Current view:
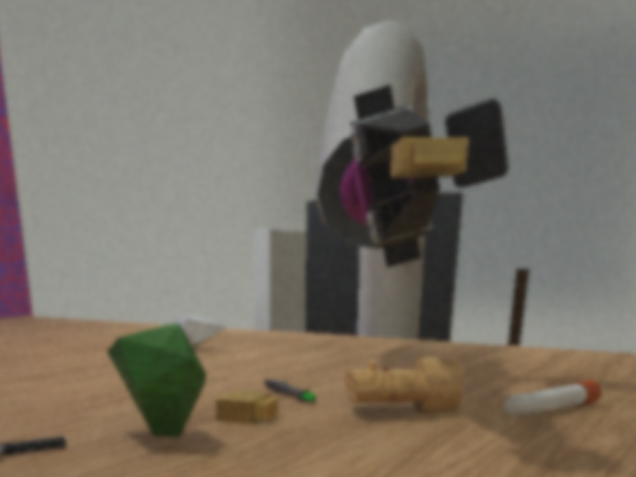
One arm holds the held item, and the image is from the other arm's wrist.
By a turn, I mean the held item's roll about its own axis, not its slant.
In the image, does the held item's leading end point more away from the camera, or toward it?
Toward

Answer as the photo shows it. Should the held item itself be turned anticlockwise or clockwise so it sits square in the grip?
Anticlockwise
